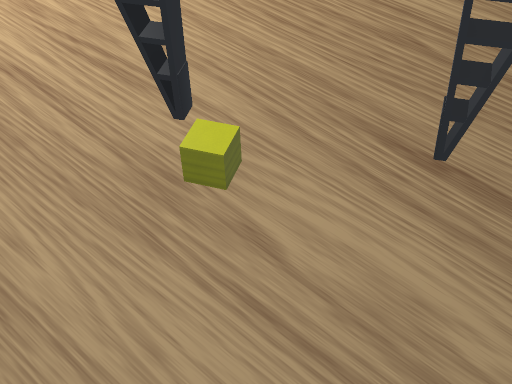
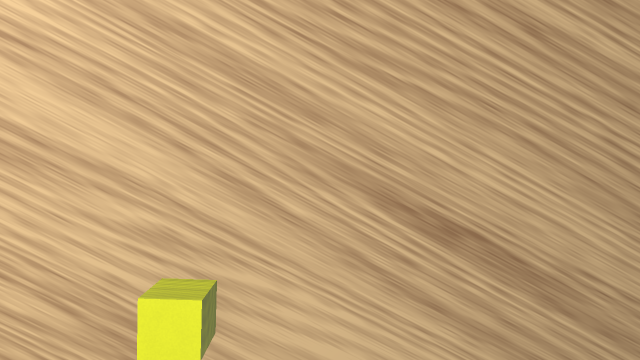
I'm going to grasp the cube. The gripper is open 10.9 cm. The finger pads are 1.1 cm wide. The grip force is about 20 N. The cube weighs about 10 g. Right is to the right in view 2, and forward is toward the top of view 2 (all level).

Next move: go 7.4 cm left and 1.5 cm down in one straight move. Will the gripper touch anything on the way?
No.
